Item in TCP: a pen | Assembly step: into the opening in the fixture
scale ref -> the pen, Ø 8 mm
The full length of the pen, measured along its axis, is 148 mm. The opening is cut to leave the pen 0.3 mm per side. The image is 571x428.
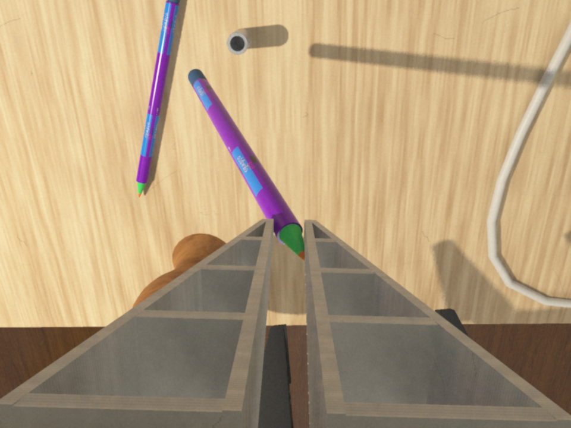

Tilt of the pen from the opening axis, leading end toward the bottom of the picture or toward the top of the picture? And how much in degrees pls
up, 10.5°
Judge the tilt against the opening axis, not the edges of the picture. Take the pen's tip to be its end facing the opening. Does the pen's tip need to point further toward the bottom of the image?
Yes
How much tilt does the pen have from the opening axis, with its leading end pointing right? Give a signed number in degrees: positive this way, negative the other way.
-21.2
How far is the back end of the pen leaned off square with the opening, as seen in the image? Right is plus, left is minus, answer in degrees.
21.2°
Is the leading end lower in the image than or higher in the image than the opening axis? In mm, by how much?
lower, 11 mm
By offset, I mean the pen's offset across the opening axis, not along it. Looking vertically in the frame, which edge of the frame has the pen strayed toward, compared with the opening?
The bottom edge
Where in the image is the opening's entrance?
[237, 43]
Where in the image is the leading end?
[195, 75]
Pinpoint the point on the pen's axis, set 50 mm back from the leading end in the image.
[219, 115]
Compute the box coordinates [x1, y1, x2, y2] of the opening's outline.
[230, 35, 244, 51]
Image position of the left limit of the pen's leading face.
[189, 76]
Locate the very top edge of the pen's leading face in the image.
[195, 70]
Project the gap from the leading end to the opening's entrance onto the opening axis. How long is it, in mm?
Can't tell exactly when looking along the axis: probably 30 to 60 mm. A side view would settle it.
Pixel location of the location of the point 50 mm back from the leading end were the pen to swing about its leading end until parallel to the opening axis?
[172, 96]
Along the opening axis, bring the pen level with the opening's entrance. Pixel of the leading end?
[208, 63]
